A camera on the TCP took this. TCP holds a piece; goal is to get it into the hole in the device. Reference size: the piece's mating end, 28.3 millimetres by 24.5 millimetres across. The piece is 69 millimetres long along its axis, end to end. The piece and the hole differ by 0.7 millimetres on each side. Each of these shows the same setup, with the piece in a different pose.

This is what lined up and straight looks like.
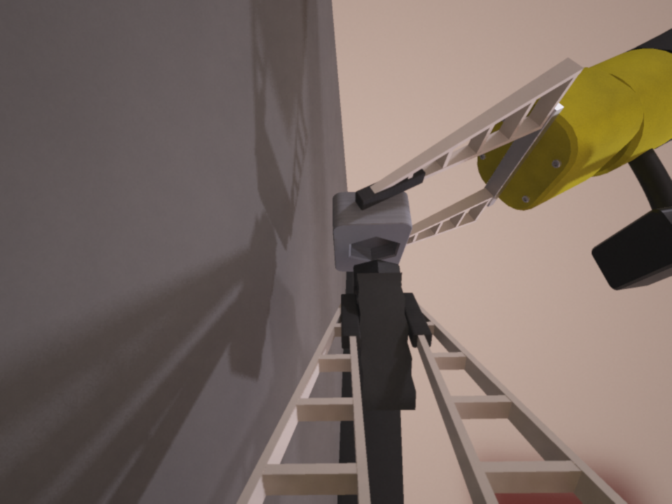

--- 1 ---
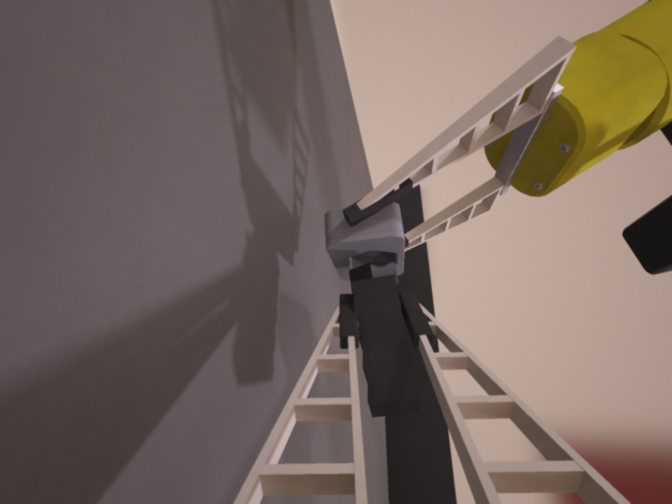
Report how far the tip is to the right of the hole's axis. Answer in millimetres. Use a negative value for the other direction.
-0.6
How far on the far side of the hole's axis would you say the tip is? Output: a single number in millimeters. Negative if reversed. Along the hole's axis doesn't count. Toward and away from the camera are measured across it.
-5.4

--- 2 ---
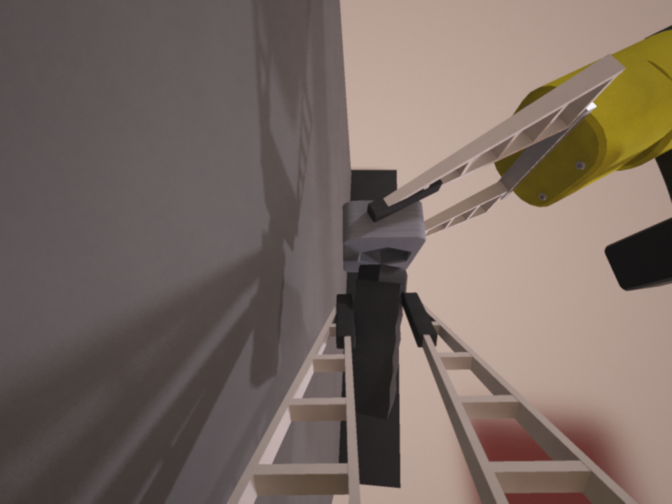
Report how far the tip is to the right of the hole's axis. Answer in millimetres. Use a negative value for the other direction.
-0.3
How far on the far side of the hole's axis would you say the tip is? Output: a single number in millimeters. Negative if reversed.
-2.6

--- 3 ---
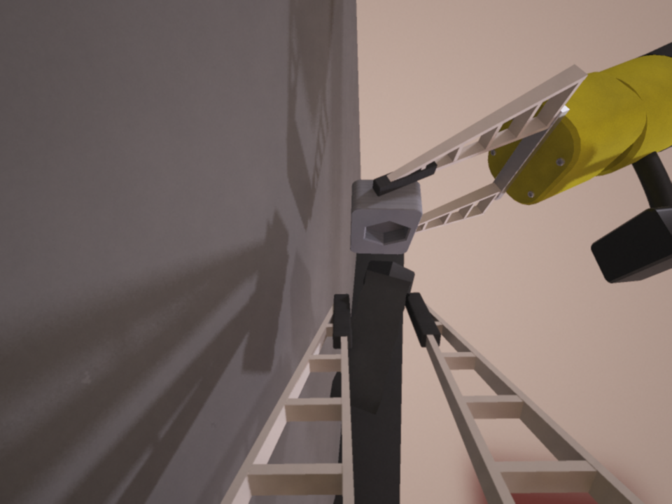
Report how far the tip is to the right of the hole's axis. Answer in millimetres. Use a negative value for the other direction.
2.3
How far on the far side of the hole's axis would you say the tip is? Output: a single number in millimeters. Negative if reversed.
-14.4

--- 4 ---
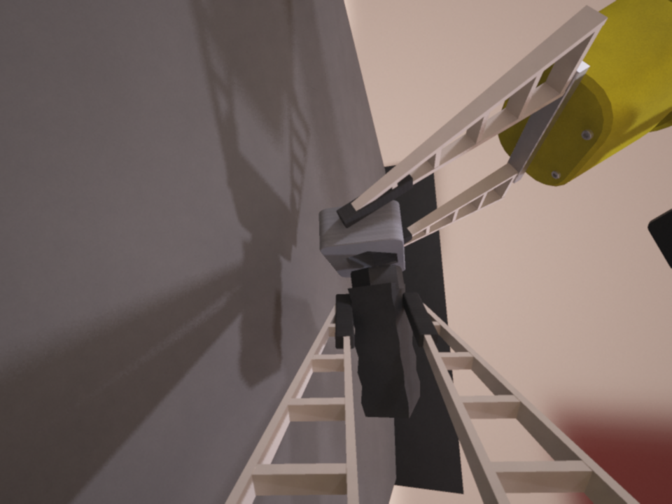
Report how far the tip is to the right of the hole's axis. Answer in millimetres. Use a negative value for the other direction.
2.1
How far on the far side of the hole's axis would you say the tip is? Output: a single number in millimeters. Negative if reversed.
0.6

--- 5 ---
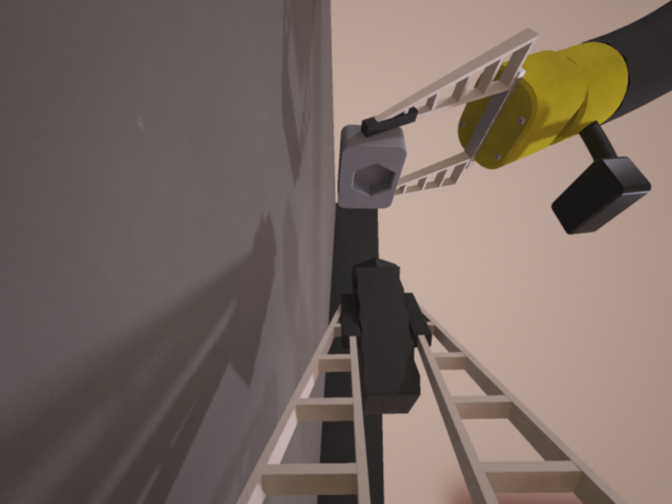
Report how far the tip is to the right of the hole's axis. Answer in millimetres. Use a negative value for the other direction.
-4.5

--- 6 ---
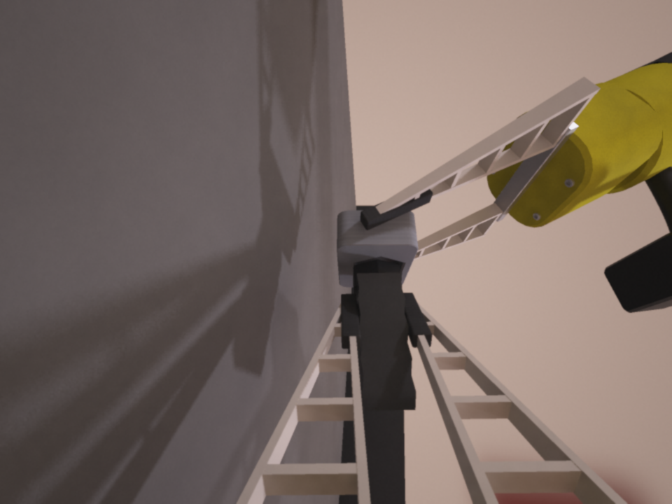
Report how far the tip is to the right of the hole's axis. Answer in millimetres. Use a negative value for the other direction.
-1.8
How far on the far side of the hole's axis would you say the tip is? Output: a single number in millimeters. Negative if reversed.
-2.1

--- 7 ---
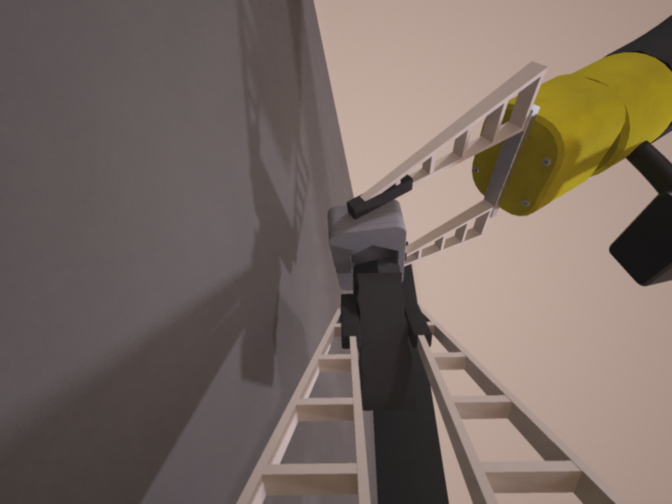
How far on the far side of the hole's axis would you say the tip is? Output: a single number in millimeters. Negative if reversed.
-2.1
